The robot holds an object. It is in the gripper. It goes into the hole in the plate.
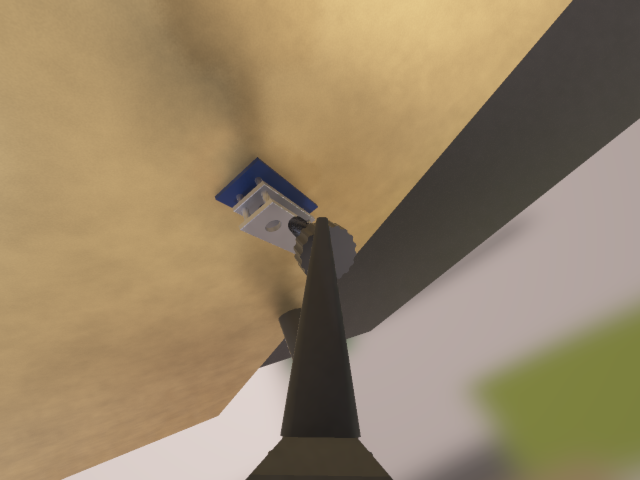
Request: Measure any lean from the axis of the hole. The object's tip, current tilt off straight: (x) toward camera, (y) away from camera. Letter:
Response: y
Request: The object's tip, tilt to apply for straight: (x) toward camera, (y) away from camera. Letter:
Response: x
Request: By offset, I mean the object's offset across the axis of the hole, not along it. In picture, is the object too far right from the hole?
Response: Yes
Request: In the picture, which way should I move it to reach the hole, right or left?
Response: left
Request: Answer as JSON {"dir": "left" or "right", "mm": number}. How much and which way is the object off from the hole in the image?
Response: {"dir": "right", "mm": 14.4}
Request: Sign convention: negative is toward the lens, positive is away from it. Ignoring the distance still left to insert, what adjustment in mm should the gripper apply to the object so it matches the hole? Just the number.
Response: 8.6
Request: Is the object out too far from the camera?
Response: No
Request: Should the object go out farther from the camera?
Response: Yes
